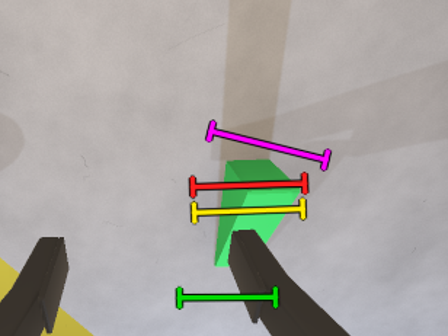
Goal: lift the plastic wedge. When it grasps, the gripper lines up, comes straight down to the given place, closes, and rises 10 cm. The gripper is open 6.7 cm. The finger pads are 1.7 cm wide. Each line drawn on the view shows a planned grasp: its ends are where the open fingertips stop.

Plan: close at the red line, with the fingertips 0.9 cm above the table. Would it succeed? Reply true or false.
true
